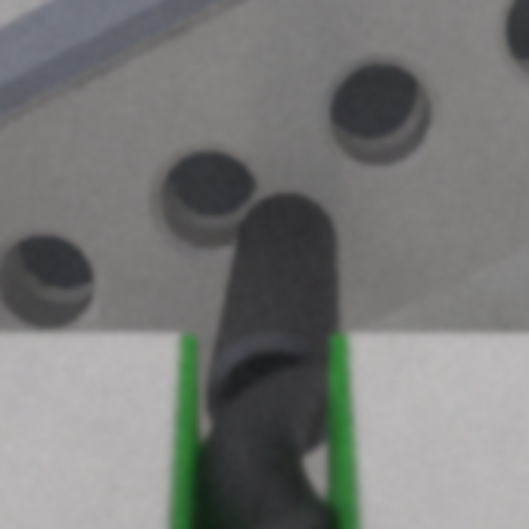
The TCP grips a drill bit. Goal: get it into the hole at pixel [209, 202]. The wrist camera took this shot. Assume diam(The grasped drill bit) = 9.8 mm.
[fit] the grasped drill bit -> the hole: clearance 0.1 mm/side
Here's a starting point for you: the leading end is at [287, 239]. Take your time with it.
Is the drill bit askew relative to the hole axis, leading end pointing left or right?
right
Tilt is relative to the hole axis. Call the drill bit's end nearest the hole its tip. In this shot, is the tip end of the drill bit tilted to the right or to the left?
It's tilted to the right.
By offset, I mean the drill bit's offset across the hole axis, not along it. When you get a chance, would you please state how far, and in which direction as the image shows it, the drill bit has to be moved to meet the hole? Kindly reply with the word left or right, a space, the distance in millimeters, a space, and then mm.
left 7.7 mm
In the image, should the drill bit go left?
Yes
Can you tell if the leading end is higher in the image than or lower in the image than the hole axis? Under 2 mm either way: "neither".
lower
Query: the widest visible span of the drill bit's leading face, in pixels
79
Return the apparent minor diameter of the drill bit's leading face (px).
77
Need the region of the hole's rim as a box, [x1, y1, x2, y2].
[159, 152, 259, 252]
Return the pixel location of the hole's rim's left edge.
[159, 202]
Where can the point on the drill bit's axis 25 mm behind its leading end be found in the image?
[281, 309]
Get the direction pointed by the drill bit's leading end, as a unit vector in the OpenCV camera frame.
[0.03, -0.37, 0.93]
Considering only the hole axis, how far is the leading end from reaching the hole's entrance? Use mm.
Unclear from nearly end-on: roughly 0 to 6 mm. A side view would help.
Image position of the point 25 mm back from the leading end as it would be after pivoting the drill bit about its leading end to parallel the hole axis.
[291, 310]
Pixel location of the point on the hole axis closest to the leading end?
[208, 208]
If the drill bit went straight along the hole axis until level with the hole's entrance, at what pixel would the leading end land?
[286, 233]
